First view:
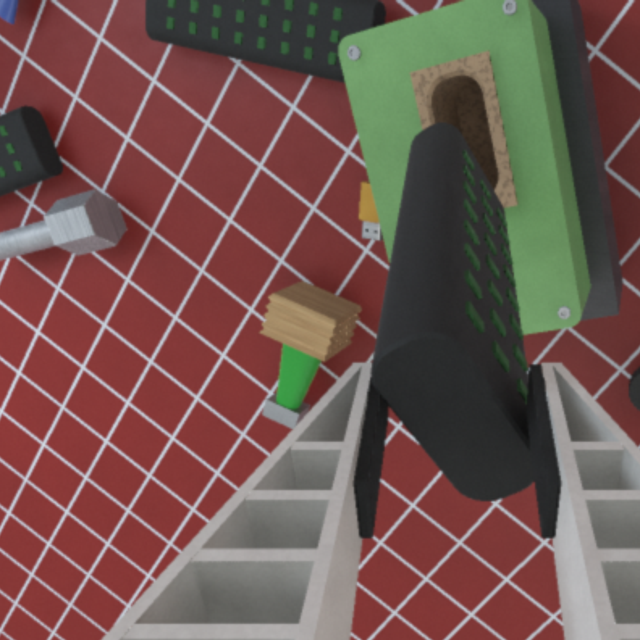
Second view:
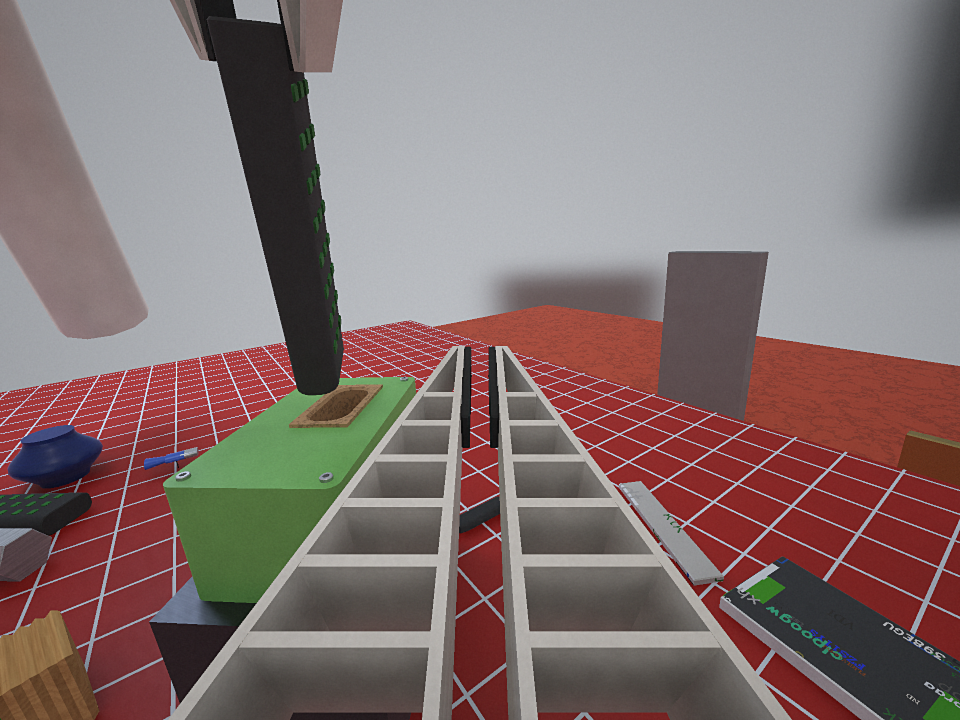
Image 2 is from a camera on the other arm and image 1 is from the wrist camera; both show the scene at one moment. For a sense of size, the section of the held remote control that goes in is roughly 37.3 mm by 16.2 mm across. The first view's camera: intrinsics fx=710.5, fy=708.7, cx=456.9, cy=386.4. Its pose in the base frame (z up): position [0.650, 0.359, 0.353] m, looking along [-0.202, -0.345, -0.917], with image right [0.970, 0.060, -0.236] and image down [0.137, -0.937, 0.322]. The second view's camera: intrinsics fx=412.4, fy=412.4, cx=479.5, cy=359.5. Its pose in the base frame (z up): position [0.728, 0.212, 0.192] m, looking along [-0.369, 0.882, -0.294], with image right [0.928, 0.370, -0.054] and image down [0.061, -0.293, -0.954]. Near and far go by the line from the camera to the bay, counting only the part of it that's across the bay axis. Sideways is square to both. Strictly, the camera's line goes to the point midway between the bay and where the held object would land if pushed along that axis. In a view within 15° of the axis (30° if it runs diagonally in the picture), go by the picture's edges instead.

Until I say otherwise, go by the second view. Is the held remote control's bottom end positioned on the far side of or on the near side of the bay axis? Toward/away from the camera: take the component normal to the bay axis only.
near side
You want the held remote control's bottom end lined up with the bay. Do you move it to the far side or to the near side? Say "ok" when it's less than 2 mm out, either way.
far side
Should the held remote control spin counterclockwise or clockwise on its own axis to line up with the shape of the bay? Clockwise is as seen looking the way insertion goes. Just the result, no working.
clockwise
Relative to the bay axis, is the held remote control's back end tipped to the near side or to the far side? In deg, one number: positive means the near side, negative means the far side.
21
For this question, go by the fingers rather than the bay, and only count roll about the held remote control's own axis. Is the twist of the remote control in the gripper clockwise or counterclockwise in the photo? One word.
counterclockwise
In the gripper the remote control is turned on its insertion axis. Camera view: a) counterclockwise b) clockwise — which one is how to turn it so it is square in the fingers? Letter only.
b
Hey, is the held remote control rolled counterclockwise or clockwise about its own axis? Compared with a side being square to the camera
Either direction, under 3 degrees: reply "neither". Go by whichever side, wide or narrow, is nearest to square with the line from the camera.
clockwise
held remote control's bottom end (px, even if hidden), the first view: [458, 183]
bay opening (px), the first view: [464, 139]
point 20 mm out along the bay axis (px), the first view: [448, 139]
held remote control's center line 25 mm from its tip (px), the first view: [458, 215]
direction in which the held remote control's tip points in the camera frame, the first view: [0.00, -0.58, 0.81]
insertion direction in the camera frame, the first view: [0.24, -0.32, 0.92]
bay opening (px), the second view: [340, 402]
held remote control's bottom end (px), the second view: [322, 367]
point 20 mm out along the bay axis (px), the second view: [334, 362]
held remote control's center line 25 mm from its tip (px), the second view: [312, 317]
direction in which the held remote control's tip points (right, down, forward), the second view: [-0.08, 0.80, 0.60]
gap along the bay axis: 0.022 m
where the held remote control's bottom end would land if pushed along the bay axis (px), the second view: [330, 413]
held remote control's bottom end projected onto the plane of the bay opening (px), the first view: [474, 179]
